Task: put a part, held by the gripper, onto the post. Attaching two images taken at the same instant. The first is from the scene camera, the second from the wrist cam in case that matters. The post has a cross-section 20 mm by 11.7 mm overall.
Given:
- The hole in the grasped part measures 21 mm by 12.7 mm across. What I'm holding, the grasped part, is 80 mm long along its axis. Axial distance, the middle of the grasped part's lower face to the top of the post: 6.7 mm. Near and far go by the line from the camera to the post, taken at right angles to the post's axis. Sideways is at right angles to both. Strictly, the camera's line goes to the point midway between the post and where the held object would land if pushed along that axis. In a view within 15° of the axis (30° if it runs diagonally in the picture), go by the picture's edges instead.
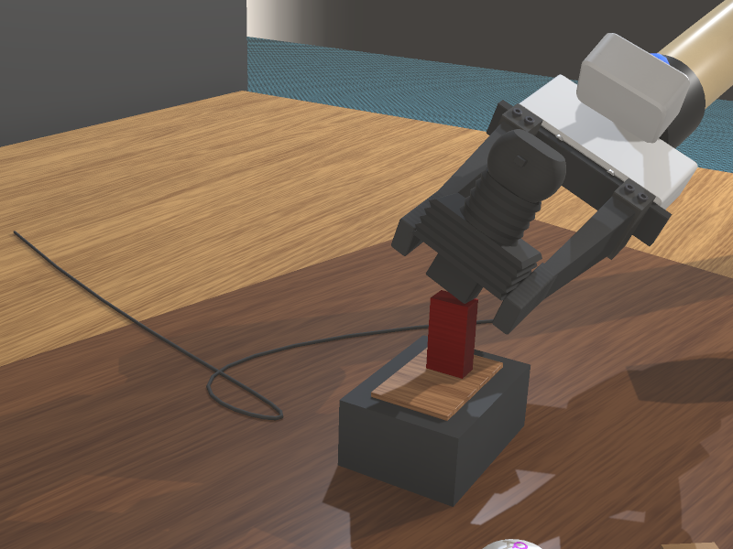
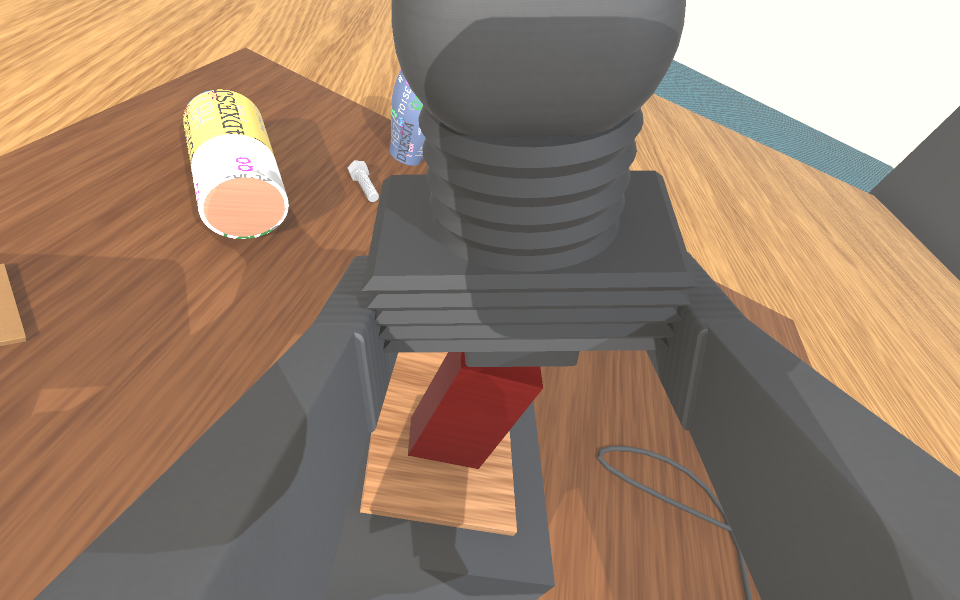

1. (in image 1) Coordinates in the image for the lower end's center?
[451, 285]
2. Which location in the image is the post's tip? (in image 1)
[454, 298]
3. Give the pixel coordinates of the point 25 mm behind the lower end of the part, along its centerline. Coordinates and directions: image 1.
[477, 244]
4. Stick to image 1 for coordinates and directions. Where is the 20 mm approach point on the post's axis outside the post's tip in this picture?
[457, 259]
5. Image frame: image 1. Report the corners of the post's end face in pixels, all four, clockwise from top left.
[430, 297], [441, 289], [478, 299], [468, 307]
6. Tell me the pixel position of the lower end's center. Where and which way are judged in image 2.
[520, 337]
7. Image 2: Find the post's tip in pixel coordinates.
[501, 358]
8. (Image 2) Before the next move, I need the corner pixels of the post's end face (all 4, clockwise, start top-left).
[461, 328], [538, 349], [543, 388], [461, 368]
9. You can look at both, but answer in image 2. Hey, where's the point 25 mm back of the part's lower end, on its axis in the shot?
[523, 260]
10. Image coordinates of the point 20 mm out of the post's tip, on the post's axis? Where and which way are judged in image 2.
[541, 299]
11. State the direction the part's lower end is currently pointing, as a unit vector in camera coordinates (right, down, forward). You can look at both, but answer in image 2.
[0.03, 0.63, 0.77]
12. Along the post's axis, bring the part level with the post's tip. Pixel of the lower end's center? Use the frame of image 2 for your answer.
[507, 355]
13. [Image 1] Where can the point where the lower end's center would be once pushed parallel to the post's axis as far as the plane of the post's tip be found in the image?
[450, 298]
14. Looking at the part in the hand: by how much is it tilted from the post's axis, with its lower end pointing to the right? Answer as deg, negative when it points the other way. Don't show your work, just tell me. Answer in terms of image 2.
+18
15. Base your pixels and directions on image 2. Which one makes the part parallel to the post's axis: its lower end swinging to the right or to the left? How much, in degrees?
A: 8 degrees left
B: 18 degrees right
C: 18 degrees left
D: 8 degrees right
C
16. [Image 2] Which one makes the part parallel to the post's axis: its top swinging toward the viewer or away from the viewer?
Away
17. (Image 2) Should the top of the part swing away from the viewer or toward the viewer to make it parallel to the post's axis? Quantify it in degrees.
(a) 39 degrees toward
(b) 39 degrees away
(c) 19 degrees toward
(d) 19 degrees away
d
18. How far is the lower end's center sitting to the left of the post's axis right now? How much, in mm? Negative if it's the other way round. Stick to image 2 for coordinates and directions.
-0.7
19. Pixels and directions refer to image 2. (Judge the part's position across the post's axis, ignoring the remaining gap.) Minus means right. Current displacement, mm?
-0.7 mm
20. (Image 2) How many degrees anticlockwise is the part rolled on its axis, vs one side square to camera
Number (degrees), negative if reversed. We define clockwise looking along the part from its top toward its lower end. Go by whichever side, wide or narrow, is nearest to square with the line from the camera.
+4
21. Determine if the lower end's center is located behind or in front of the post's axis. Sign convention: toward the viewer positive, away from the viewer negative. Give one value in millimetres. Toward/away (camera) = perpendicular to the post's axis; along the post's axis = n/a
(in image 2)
-1.9
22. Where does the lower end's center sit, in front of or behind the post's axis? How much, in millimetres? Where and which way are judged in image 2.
1.9 mm behind
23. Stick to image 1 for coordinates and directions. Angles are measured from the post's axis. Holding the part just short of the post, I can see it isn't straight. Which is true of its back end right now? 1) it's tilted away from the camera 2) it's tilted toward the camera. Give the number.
2
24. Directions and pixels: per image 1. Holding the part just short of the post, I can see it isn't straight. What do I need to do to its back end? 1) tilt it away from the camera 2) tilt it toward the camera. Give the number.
1
